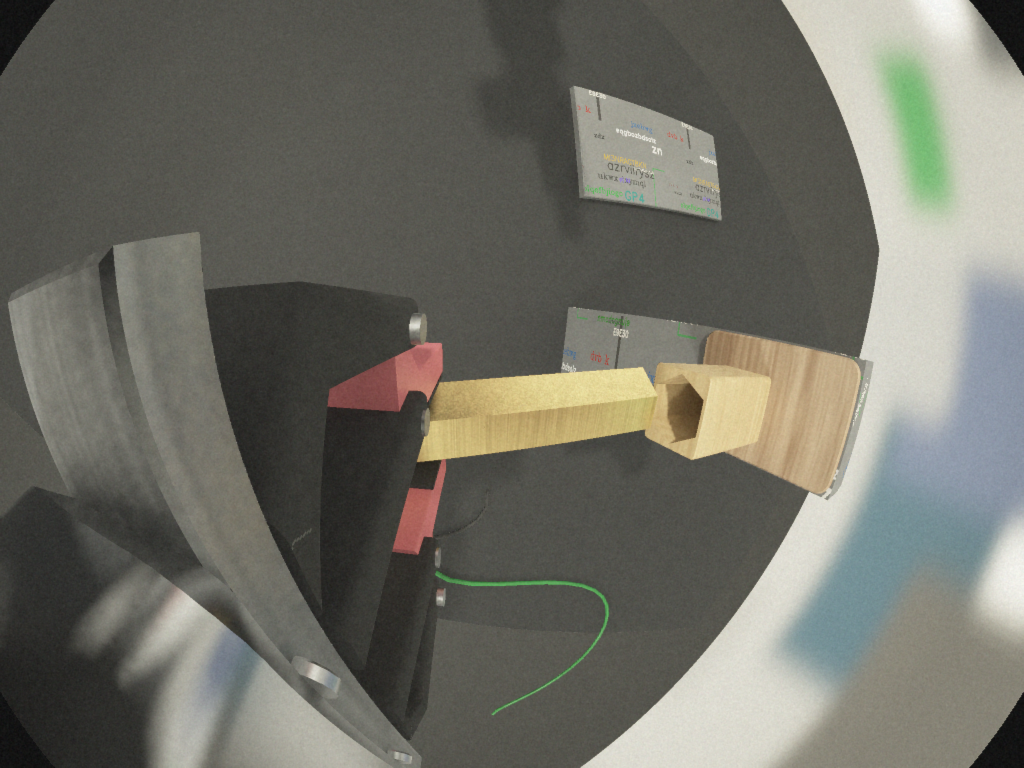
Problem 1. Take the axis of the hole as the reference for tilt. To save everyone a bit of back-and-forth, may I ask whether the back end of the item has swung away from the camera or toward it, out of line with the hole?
Away

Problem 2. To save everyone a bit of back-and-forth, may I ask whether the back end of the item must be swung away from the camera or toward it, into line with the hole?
Toward

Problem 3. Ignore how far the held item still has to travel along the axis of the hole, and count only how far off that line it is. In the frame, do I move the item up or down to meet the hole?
down

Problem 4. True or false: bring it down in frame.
True

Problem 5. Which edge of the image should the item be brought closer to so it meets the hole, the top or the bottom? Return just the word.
bottom

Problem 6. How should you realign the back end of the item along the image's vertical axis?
Tilt it up

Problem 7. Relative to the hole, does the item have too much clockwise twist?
Yes.

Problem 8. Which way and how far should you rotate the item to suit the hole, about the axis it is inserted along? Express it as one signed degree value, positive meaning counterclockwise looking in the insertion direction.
+9°

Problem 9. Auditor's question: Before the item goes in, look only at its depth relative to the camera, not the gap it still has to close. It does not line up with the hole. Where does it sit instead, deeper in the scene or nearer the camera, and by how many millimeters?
Deeper in the scene, 8.5 mm

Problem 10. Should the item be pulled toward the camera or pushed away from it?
pulled
